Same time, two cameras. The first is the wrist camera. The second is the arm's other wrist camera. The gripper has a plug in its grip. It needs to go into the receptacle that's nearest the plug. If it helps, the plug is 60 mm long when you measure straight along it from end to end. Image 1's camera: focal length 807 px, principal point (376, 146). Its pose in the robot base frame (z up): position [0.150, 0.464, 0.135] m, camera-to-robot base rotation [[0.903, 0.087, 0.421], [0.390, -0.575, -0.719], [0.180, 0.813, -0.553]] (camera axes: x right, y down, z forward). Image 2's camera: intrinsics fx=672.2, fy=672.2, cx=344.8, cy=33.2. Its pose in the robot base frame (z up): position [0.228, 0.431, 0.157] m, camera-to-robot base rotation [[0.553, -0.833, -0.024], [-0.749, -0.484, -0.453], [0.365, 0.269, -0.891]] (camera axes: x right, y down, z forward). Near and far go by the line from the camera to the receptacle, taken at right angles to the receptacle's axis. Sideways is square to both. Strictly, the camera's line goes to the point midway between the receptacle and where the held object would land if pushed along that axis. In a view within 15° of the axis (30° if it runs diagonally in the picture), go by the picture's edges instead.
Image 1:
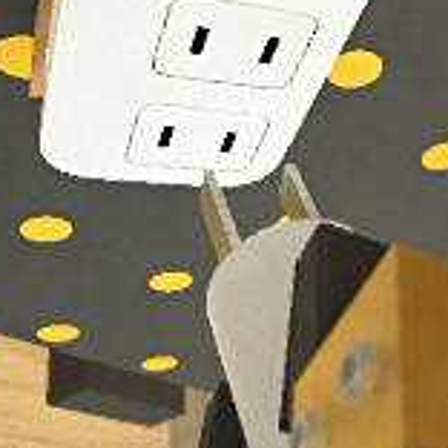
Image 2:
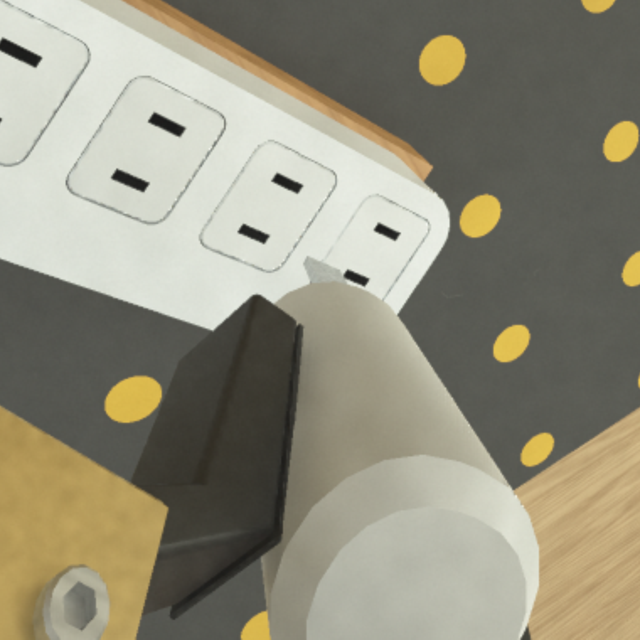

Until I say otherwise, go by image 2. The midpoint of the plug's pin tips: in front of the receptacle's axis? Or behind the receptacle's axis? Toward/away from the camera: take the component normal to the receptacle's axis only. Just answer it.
In front
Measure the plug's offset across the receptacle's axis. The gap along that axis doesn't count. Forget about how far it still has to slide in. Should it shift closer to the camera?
No
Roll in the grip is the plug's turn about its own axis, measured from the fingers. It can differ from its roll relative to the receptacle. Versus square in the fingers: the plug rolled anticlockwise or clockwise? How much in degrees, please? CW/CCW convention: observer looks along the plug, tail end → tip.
Anticlockwise, 12.8°
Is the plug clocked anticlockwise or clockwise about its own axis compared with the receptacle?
Anticlockwise
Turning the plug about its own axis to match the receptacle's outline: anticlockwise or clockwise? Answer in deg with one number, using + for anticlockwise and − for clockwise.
-4.7
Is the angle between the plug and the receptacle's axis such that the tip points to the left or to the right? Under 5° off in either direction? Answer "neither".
neither
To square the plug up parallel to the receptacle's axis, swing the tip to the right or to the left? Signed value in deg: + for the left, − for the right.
+2.5
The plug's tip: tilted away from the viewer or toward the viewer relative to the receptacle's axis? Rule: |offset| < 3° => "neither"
Away
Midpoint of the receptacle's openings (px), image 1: (235, 45)
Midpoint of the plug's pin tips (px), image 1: (246, 180)
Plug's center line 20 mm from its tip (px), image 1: (286, 277)
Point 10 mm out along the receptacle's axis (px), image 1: (240, 89)
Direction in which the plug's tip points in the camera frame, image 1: [-0.38, -0.64, 0.67]
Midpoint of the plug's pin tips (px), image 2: (304, 300)
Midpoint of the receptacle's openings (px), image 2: (270, 208)
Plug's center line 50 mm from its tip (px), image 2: (386, 524)
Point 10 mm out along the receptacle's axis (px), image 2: (284, 234)
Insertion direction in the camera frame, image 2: [-0.37, -0.27, 0.89]
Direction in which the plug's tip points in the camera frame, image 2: [-0.21, -0.03, 0.98]
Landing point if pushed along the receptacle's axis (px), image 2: (258, 210)
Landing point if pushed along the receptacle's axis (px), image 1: (230, 36)
